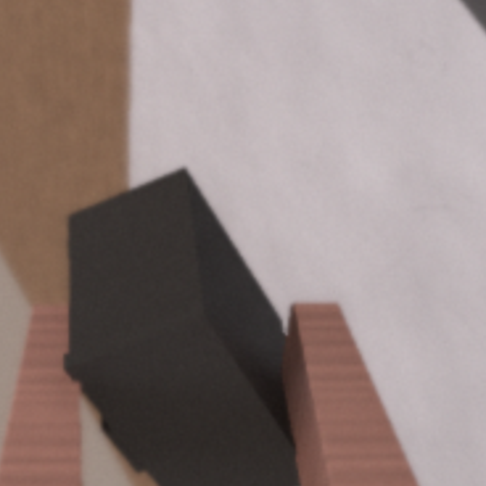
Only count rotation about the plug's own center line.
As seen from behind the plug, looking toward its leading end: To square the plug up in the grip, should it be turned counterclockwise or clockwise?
Clockwise
